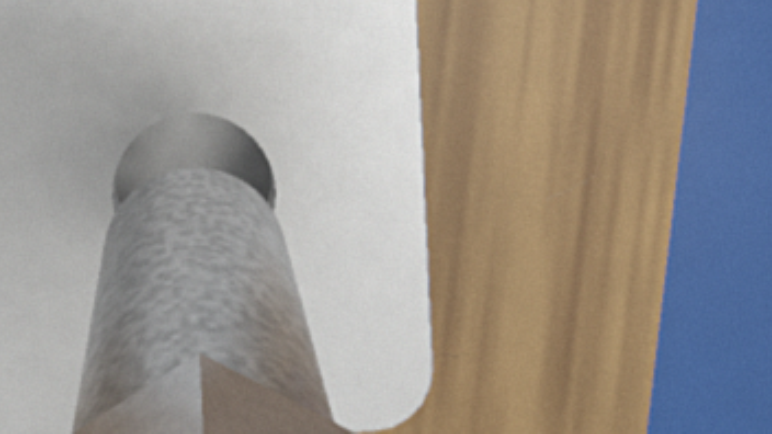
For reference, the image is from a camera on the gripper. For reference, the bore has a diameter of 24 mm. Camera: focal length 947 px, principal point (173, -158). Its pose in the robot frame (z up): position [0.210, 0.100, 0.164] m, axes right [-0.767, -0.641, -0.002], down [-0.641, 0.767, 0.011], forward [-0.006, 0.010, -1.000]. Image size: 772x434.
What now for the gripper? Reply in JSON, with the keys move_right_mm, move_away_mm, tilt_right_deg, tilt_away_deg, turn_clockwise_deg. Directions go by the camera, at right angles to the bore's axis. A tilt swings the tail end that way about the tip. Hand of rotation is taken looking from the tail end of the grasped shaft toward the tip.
{"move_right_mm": 0.3, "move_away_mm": -0.1, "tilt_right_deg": 0, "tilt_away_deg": 0, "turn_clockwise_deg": 0}
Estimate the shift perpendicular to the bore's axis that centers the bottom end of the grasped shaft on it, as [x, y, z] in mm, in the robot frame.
[-0.1, -0.3, 0.0]
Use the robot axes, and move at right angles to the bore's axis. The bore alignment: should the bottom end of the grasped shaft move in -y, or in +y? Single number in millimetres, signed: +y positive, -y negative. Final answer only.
-0.3
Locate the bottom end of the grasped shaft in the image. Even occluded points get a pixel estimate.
(194, 252)
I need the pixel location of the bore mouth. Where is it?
(194, 194)
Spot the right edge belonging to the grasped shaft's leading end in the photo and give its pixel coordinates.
(269, 248)
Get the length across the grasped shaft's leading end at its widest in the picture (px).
149
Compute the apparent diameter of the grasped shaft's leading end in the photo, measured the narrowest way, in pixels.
147
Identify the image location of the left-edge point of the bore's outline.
(112, 198)
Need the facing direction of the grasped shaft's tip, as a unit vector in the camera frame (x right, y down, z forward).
[0.00, -0.01, 1.00]
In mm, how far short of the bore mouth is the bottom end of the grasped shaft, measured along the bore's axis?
18.7 mm
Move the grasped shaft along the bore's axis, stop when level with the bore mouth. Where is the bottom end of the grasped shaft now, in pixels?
(191, 195)
